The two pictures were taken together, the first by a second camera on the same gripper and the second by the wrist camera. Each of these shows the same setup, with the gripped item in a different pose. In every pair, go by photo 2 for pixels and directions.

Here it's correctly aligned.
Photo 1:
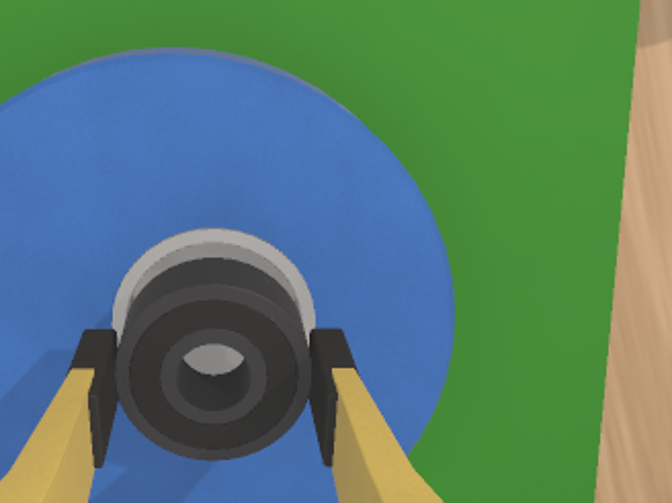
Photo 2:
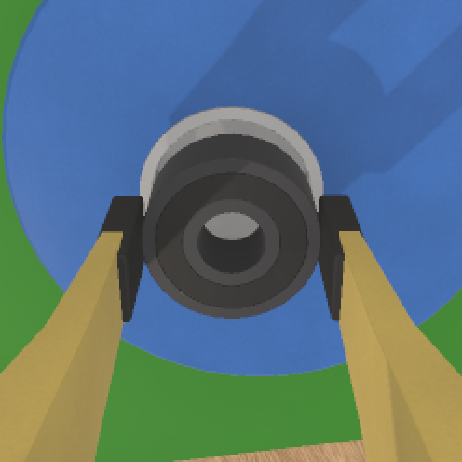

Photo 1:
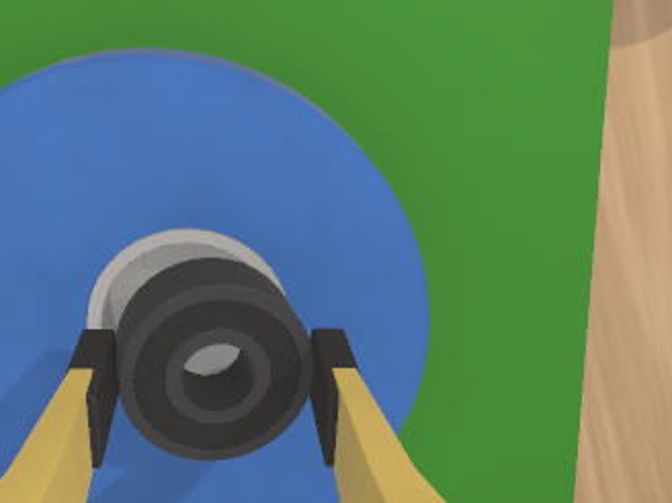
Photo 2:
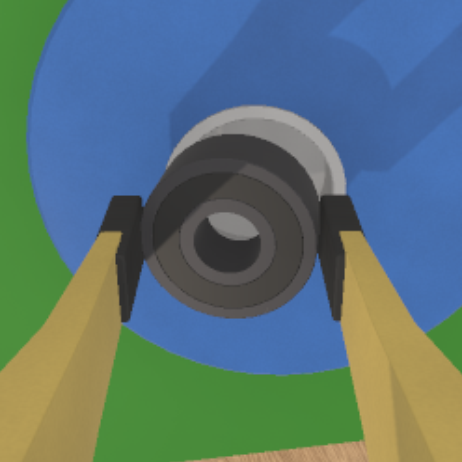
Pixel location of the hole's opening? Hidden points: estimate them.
(254, 195)
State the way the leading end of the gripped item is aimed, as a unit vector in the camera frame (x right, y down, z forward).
[0.13, -0.43, 0.89]
